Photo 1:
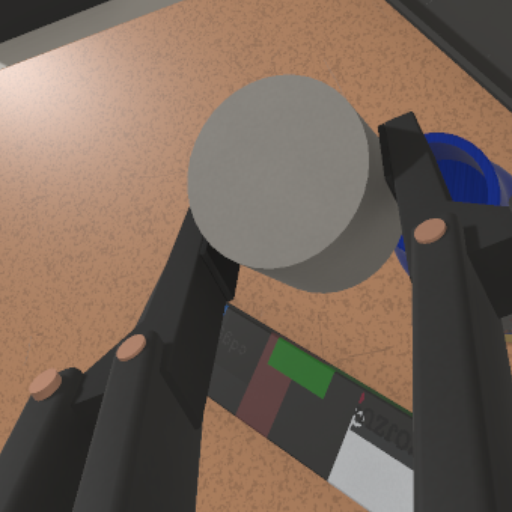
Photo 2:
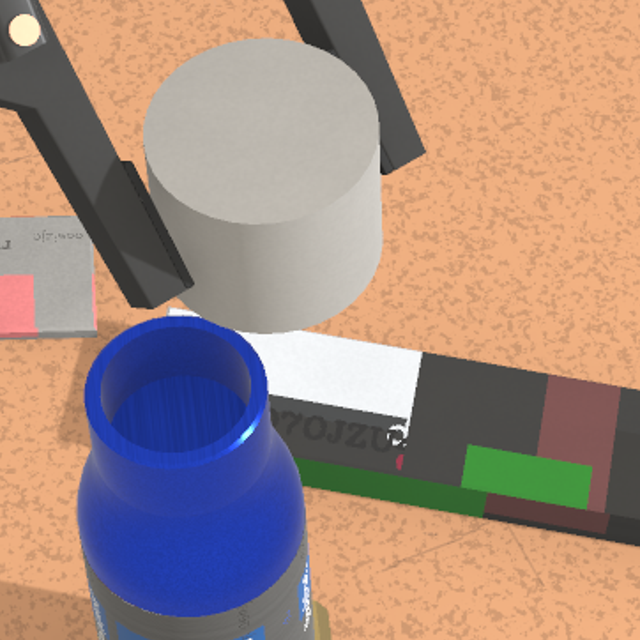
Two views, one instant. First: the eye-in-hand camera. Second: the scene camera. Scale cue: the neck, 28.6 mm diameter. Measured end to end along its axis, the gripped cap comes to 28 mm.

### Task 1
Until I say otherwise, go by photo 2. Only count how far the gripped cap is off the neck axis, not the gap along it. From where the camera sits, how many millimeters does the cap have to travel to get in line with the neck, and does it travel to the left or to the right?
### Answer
16.6 mm, to the left
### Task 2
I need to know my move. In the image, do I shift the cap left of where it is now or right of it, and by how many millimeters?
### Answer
Left of it, 16.6 mm
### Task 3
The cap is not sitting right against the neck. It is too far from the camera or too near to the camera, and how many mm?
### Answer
Too far from the camera, by 9.8 mm.
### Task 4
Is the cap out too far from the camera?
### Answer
Yes
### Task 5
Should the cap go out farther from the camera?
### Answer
No
